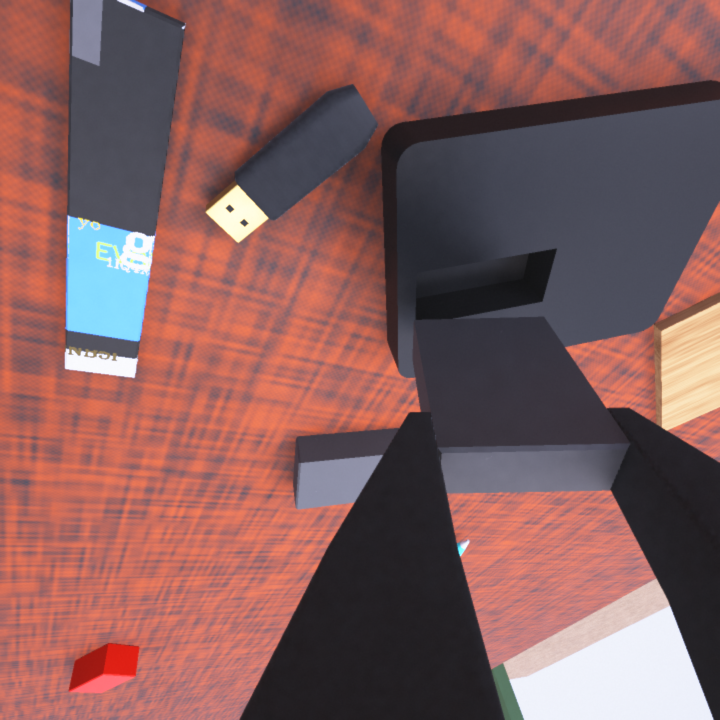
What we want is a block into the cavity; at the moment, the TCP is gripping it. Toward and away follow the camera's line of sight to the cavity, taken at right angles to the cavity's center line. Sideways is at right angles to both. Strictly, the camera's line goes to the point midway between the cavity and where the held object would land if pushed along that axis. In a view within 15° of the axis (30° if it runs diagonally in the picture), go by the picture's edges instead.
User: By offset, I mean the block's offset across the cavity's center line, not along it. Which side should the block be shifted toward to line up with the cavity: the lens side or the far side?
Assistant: the lens side

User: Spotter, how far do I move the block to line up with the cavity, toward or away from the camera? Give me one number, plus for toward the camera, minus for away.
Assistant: +3.3 mm

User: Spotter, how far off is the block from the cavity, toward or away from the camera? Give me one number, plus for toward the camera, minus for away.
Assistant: -3.3 mm

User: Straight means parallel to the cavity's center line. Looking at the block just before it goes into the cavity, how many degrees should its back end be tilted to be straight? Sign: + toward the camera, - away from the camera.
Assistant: -15°

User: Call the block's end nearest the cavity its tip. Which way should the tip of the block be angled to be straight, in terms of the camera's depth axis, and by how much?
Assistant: Toward the camera, 15°

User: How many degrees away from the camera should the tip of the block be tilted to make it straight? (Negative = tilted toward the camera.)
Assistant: -15°

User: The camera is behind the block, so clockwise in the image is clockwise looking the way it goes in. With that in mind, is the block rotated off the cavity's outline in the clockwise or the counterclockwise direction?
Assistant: It's rotated off in the clockwise direction.

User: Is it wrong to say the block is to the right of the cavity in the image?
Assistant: Yes

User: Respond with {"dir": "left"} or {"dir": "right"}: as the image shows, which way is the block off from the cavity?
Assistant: {"dir": "left"}

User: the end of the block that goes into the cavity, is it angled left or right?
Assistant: right

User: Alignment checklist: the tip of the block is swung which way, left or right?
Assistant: right
